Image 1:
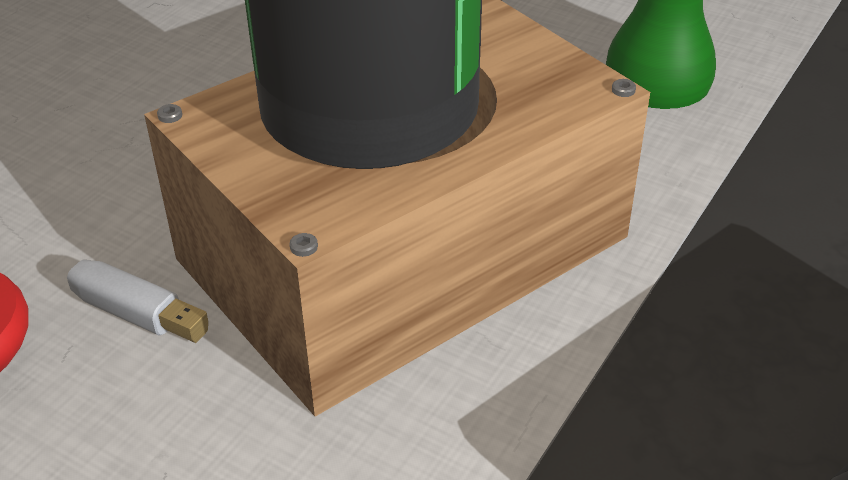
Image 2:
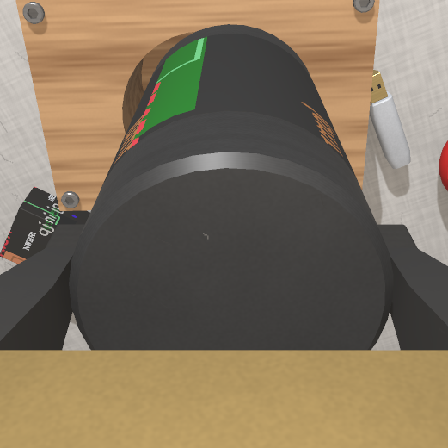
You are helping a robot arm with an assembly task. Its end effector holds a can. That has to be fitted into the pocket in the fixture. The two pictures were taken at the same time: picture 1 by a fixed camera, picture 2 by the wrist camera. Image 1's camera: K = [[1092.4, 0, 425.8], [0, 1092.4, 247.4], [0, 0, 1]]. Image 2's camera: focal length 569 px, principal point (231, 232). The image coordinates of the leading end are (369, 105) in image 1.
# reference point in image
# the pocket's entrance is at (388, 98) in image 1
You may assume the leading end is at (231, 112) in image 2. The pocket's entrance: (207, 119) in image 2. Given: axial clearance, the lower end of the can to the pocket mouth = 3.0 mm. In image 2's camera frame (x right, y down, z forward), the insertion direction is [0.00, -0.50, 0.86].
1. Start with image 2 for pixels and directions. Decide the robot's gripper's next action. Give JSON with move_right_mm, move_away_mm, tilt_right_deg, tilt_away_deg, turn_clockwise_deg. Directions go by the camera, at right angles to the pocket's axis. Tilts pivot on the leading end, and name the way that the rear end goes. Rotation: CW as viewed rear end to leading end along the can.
{"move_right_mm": -8.7, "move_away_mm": 4.2, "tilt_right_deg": 0, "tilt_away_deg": 0, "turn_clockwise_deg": 0}
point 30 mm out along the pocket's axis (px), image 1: (385, 6)
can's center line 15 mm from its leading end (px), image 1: (367, 60)
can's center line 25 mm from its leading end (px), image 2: (231, 136)
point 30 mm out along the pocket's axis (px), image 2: (204, 149)
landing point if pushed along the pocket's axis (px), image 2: (231, 109)
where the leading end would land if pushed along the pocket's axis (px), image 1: (370, 114)
